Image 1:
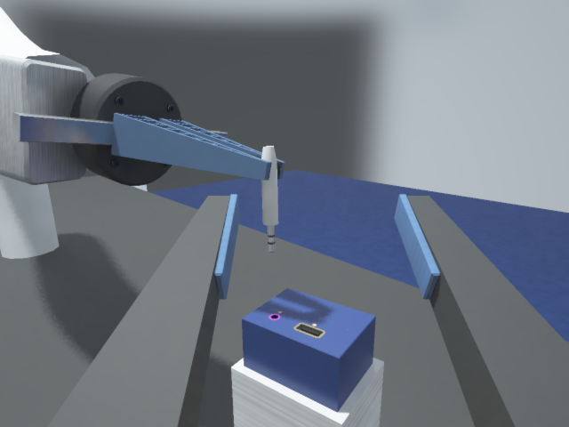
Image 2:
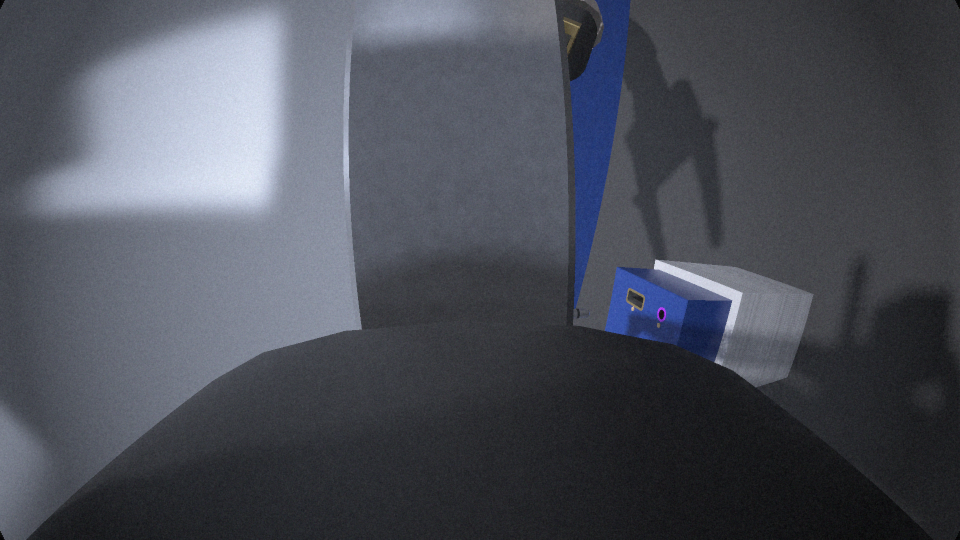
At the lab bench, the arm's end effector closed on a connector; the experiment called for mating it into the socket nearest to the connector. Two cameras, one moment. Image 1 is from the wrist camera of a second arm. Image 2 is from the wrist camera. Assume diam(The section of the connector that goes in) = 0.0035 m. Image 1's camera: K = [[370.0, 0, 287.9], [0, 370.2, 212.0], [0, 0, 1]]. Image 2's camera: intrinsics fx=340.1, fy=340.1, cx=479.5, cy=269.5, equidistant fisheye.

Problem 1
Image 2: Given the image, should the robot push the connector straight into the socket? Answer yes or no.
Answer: No. Swing the connector's tail end 2.9° toward the top of the picture, pivoting on its tip. Move the connector 0.7 mm toward the bottom of the picture and 0.8 mm further from the camera. Then guide it straight in.
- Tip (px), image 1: (271, 251)
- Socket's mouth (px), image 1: (274, 317)
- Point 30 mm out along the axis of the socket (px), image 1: (273, 262)
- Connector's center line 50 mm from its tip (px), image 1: (268, 146)
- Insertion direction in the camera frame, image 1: [0.00, 0.96, 0.27]
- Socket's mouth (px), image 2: (661, 314)
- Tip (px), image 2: (587, 312)
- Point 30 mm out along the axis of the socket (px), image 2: (600, 314)
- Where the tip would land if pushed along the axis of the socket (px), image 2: (662, 312)
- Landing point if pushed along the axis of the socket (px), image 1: (272, 317)
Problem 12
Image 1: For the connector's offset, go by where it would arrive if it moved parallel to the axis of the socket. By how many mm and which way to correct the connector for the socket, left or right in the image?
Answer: 1.0 mm right
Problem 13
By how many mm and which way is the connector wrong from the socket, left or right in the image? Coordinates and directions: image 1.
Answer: 1.0 mm left
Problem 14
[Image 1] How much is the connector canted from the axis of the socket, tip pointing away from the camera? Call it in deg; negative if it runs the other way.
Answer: -3.3
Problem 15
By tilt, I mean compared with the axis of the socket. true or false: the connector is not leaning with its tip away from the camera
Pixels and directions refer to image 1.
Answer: true
